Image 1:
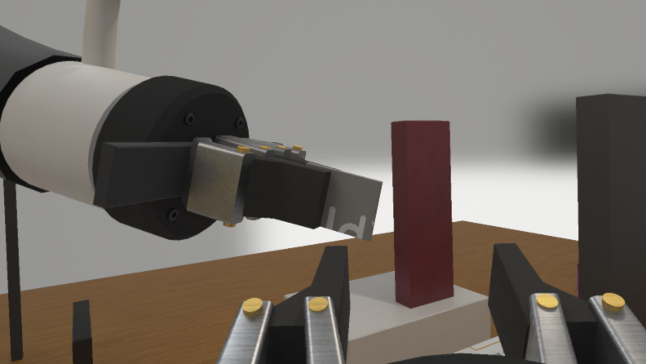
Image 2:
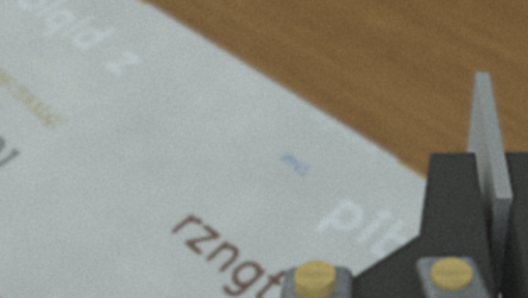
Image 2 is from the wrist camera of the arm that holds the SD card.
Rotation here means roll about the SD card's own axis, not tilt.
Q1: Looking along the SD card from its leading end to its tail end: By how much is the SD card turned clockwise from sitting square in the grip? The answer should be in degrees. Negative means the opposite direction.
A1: -4
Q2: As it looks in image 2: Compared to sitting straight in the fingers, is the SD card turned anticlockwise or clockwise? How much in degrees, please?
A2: 4° clockwise
